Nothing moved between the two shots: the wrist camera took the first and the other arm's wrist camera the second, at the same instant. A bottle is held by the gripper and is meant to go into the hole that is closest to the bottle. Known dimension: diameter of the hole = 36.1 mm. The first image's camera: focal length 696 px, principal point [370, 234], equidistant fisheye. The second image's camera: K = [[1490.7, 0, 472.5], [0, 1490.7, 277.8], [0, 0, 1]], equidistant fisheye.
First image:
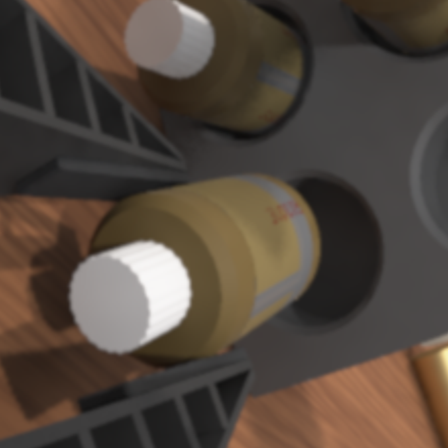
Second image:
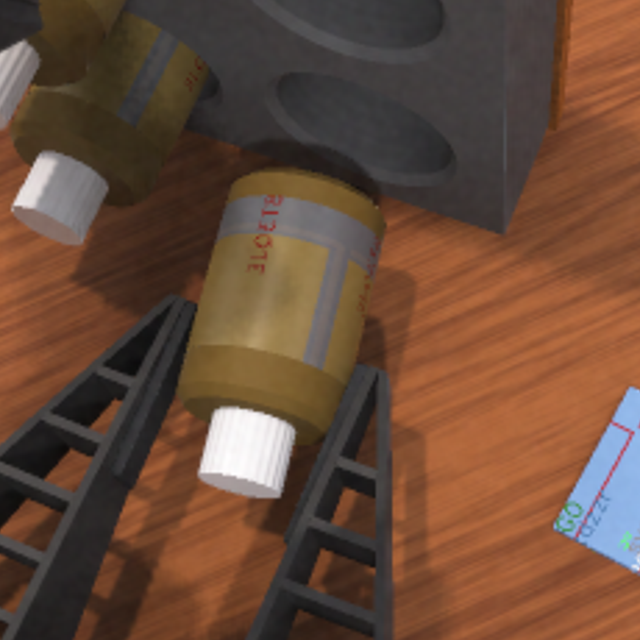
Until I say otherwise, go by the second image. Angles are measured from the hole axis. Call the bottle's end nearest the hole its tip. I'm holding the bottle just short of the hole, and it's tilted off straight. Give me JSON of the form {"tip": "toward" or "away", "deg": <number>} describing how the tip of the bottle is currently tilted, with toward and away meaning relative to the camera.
{"tip": "away", "deg": 3}

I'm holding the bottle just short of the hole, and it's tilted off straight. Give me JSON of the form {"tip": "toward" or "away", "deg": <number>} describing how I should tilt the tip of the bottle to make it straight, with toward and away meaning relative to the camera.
{"tip": "toward", "deg": 3}

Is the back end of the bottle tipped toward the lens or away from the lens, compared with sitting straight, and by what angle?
Toward the lens, 3°

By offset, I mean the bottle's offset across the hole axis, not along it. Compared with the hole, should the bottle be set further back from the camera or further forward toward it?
Further forward

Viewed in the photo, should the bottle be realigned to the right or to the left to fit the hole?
Right

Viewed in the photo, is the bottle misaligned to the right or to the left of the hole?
Left

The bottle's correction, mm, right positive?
3.2 mm

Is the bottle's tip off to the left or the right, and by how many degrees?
The left, 9°
